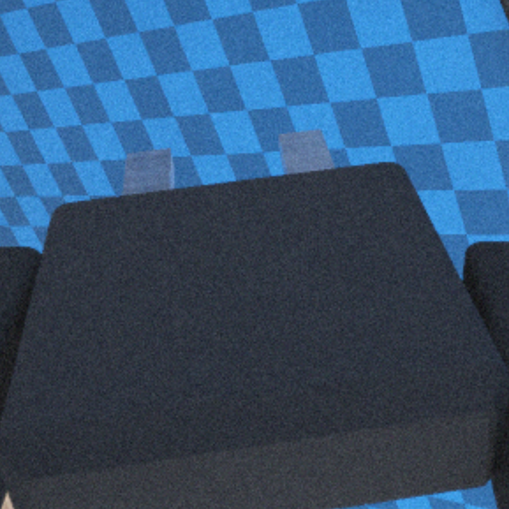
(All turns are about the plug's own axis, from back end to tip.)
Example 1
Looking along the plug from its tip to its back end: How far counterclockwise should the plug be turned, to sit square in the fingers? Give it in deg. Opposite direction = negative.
3
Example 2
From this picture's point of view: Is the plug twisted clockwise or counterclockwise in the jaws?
Counterclockwise
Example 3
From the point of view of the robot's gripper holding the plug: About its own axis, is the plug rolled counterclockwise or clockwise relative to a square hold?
Counterclockwise
